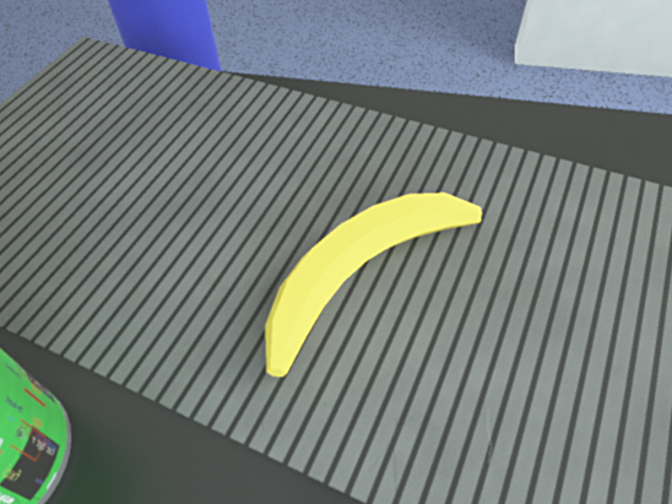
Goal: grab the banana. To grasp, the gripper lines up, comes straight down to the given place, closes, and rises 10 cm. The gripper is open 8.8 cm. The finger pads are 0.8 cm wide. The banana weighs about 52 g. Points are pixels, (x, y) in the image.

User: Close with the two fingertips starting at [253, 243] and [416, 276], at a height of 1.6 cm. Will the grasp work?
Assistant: No.
